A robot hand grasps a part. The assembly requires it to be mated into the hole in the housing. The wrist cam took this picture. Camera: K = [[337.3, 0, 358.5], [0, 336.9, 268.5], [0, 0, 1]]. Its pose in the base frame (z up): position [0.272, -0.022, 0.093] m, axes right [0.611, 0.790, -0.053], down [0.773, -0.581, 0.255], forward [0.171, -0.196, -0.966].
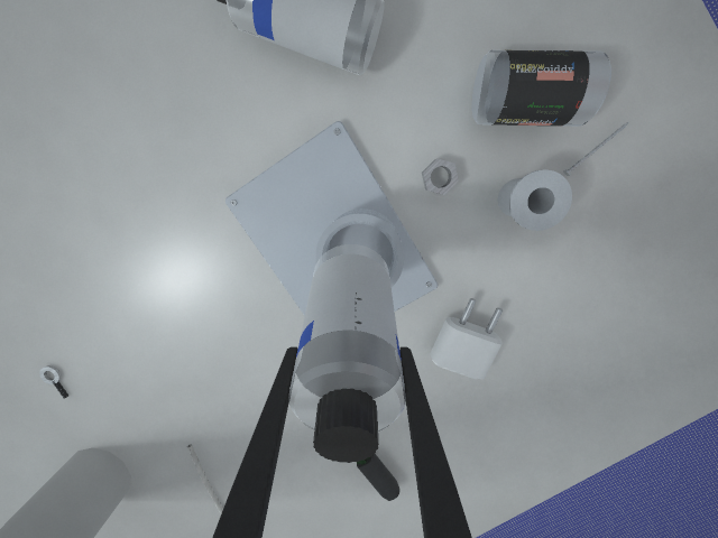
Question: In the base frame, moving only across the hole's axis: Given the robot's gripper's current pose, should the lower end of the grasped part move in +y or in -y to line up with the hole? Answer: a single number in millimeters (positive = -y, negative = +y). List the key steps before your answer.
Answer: Move right ≈ 2.7 mm, along [0.61, 0.79, 0.00]
Move down in the image ≈ -2.7 mm, along [0.79, -0.61, 0.00]
y: 2.7 × 0.79 + -2.7 × -0.61 = 3.8 mm
Final answer: -3.8
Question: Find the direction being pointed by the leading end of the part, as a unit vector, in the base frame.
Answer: [-0.27, 0.15, -0.95]
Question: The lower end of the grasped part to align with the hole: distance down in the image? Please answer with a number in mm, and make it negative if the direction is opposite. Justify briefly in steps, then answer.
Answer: Leading end at (351, 274), hole at (359, 258)
Gap along the axis ≈ 24.4 mm
Pushed straight in, it lands at (354, 263)
Its miss has a component of 4.7 px down in the image
Scale that way ≈ 1.72 px/mm
Offset = 4.7 / 1.72 = 2.7 mm
Final answer: -2.7
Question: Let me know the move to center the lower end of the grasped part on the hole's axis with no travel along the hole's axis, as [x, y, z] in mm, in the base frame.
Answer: [-0.5, 3.8, 0.0]
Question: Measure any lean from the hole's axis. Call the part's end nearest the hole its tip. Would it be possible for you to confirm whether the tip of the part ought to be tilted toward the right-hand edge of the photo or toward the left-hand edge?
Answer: It ought to be tilted toward the right-hand edge.
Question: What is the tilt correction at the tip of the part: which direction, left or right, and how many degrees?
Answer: Right, 3°
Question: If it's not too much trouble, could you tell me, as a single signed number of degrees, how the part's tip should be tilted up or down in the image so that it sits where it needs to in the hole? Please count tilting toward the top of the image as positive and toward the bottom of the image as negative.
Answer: -18°
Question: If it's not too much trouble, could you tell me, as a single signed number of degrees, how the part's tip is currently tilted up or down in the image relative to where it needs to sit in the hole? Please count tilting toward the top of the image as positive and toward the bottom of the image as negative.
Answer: +18°
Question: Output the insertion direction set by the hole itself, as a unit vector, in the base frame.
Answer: [0.00, 0.00, -1.00]
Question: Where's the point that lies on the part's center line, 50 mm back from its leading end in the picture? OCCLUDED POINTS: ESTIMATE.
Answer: (349, 349)
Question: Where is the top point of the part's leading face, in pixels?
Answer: (351, 245)
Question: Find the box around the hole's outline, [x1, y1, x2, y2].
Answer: [325, 224, 393, 290]
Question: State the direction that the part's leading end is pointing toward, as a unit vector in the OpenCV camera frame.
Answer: [0.00, -0.54, 0.84]
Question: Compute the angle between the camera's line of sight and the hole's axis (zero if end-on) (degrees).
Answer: 13 degrees
